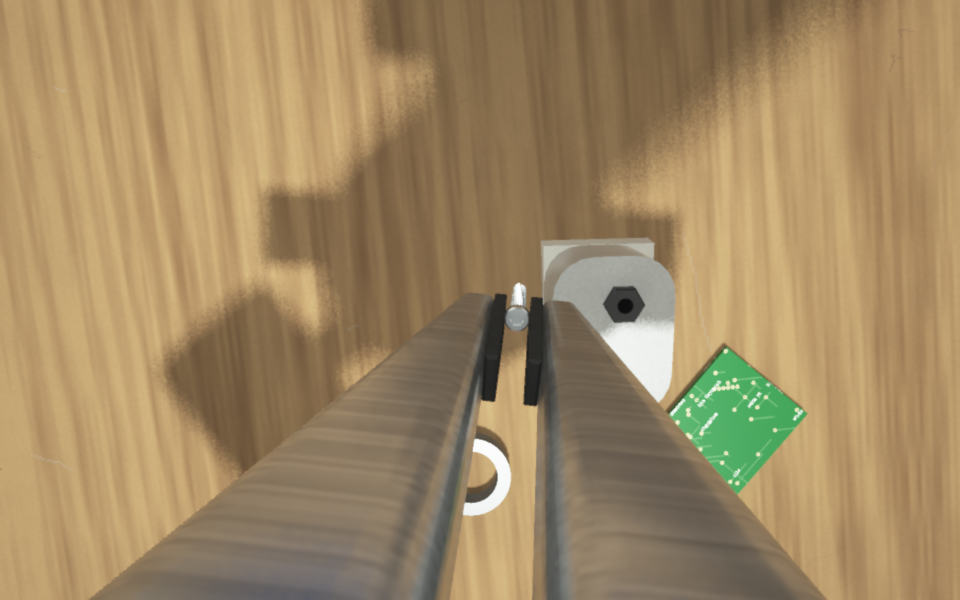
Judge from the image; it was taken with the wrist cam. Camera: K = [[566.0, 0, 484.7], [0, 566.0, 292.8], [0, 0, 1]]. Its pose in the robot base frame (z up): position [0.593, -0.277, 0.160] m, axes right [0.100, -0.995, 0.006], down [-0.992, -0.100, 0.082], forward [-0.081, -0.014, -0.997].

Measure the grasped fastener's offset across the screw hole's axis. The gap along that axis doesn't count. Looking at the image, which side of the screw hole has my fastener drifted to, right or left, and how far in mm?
Left, 25.9 mm
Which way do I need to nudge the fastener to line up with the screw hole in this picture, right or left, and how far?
Right, 25.9 mm
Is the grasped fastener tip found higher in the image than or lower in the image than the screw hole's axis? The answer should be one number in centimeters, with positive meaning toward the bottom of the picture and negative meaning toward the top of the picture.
-0.56
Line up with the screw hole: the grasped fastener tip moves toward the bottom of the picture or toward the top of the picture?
Down
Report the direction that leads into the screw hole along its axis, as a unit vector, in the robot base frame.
[0.15, 0.02, -0.99]
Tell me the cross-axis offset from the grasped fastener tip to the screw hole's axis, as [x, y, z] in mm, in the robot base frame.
[-2.8, -26.3, -0.9]
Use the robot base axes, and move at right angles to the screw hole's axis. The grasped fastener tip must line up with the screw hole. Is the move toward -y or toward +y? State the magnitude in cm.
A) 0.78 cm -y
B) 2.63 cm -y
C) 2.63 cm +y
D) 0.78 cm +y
B
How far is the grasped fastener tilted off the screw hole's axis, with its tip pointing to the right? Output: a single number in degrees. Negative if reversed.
+5
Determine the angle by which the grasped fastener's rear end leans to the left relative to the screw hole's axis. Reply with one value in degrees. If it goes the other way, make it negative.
+5
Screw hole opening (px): x=625, y=306
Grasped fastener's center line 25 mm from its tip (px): x=517, y=318
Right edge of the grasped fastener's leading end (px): x=526, y=289
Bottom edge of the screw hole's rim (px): x=625, y=313
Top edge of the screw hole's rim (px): x=625, y=298
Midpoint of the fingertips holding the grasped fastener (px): x=517, y=315
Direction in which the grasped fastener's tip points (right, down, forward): [0.08, -0.22, 0.97]
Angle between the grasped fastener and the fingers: 15°
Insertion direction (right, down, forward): [-0.01, -0.23, 0.97]
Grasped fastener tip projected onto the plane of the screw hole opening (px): x=517, y=283
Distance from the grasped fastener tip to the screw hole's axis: 2.64 cm
